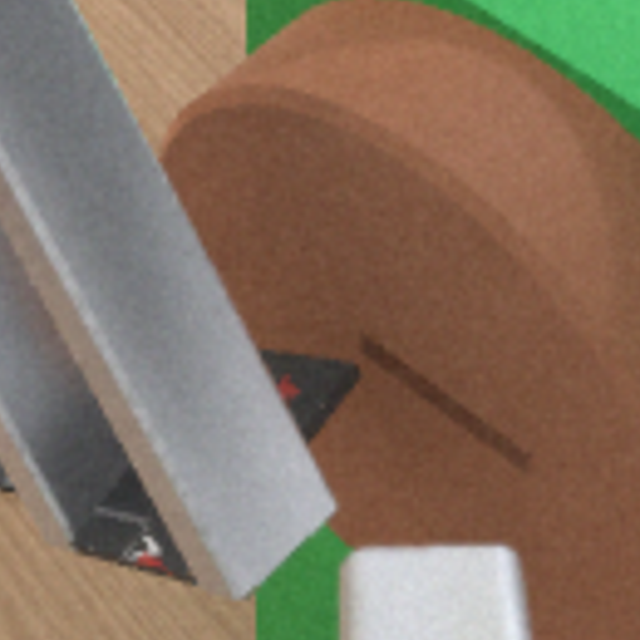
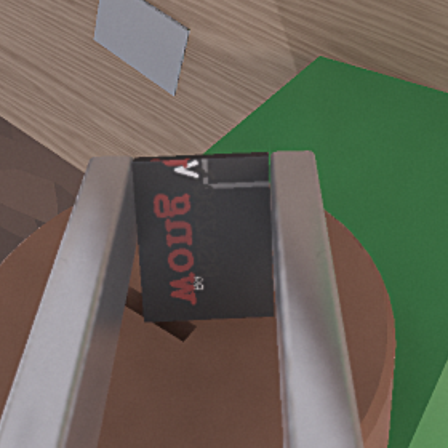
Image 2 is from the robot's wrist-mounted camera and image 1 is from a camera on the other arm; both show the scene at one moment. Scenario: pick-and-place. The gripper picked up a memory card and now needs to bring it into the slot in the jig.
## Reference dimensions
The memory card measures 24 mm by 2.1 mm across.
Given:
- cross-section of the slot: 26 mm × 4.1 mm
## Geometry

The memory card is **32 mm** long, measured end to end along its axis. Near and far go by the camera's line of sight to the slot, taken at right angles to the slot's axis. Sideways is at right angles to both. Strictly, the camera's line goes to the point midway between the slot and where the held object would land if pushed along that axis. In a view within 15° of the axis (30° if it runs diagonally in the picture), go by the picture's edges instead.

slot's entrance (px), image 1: (443, 402)
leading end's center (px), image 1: (296, 358)
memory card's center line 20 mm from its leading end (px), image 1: (195, 484)
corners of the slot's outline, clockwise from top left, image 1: (361, 331), (530, 455), (528, 476), (360, 352)
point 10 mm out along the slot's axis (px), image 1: (388, 455)
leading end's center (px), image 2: (209, 316)
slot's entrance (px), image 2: (140, 303)
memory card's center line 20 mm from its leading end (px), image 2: (204, 218)
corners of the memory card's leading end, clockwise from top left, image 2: (145, 315), (274, 309), (274, 317), (144, 323)
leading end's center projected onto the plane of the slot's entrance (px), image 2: (211, 342)
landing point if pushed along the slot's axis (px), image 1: (333, 324)
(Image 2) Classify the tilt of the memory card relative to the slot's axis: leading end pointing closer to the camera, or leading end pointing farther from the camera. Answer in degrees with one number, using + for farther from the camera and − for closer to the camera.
-10
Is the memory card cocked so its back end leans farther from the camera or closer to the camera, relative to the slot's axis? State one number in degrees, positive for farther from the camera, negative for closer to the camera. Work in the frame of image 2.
10
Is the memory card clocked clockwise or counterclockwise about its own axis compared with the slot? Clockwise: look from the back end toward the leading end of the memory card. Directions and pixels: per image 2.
counterclockwise
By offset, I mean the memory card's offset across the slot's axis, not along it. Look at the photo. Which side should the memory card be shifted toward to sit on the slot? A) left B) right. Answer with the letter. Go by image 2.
A
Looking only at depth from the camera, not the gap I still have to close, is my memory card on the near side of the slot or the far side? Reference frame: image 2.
It's on the near side.
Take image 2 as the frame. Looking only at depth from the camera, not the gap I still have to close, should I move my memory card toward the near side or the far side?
Toward the far side.
